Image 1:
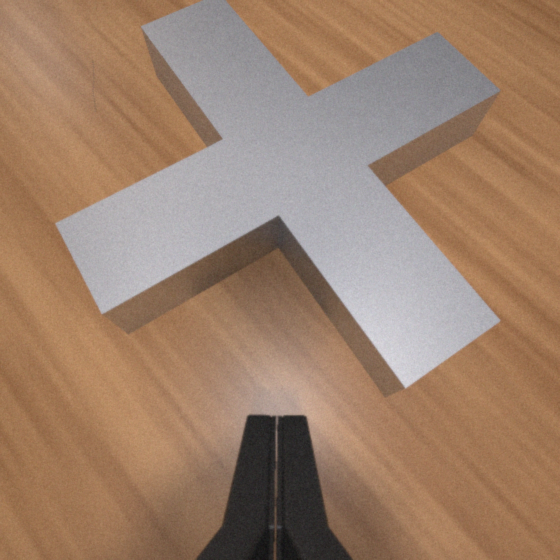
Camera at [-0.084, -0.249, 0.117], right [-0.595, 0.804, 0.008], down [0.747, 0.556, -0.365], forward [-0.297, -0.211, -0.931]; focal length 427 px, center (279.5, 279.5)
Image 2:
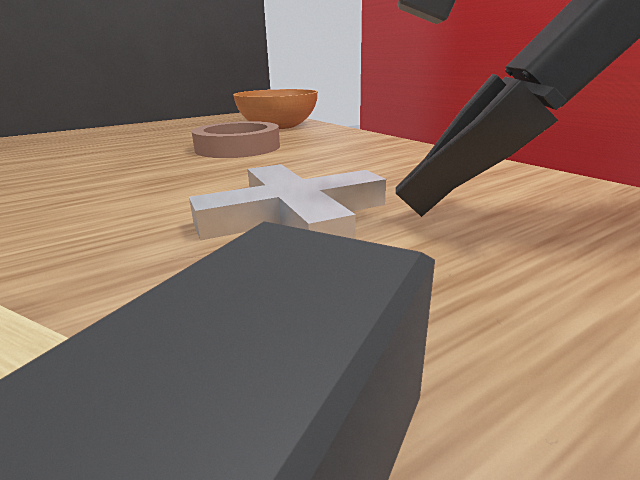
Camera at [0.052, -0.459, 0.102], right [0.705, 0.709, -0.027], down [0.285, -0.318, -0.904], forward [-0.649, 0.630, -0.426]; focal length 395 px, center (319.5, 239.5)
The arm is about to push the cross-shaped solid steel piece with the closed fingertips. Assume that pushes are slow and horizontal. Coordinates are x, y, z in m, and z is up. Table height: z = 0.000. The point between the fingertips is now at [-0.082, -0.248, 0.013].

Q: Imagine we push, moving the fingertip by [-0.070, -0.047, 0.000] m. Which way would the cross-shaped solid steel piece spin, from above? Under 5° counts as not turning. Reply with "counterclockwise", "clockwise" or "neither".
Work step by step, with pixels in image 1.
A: The push goes from [276, 458] to [290, 151].
In image 1, it goes mostly up.
The center of mass is at [293, 173]. Projected to the push's height, it's at [293, 166].
The push's line passes through the center of mass.
Pushing up, through the center of mass, slides it with almost no turn.
Answer: neither
